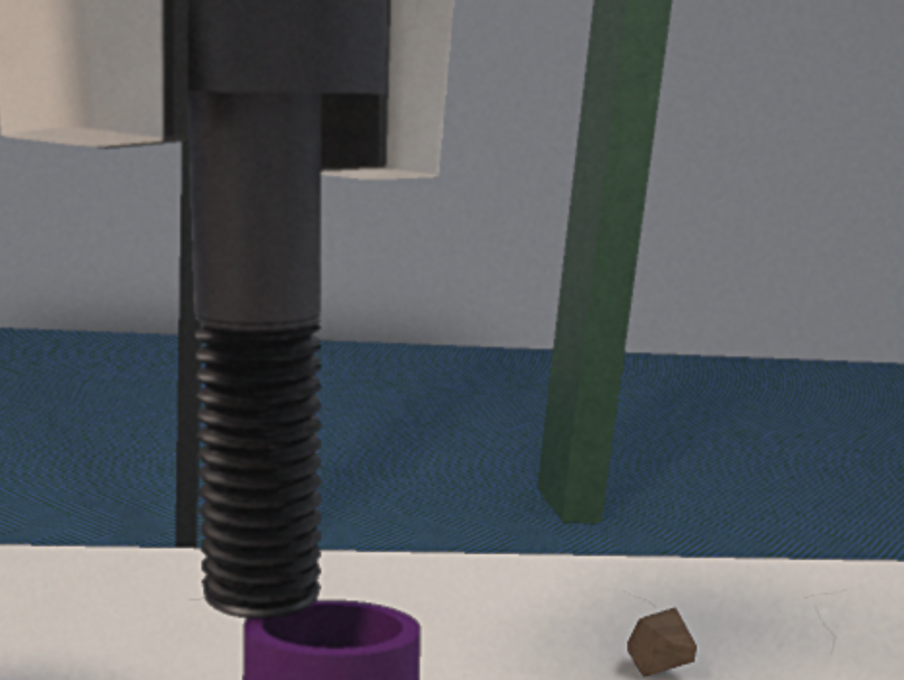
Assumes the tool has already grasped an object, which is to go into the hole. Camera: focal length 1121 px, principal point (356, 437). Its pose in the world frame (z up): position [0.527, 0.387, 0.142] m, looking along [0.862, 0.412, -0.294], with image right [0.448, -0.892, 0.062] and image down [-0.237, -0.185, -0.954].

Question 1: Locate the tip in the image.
(261, 594)
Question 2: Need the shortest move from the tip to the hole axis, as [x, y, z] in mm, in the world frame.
[-2.2, -9.1, 1.2]
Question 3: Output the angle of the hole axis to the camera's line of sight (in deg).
72
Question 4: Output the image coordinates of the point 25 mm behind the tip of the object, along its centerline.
(258, 349)
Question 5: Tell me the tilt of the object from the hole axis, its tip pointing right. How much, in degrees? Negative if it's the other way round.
1
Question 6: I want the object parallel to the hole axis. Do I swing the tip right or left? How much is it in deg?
1° left
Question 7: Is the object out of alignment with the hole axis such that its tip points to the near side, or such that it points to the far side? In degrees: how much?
9° to the far side
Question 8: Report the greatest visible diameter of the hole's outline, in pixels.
140
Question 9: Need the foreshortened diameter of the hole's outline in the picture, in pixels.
44
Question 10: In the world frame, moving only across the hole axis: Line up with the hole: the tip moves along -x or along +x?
-x
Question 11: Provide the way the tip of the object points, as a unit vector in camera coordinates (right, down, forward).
[-0.01, 0.96, 0.29]
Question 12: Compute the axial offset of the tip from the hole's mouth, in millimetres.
1.0
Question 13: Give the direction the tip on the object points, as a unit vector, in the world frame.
[0.02, -0.05, -1.00]
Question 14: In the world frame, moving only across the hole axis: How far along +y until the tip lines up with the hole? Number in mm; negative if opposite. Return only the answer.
-9.1
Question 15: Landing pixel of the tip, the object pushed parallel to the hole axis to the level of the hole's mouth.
(261, 604)
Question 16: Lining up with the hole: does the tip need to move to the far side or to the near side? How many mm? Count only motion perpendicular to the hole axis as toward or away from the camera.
6.5 mm to the near side
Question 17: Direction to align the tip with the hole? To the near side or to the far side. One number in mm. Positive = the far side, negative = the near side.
-6.5
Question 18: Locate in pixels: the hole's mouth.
(332, 625)
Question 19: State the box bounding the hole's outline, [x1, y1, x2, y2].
[261, 604, 402, 648]
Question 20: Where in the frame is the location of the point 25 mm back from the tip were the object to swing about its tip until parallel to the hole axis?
(265, 343)
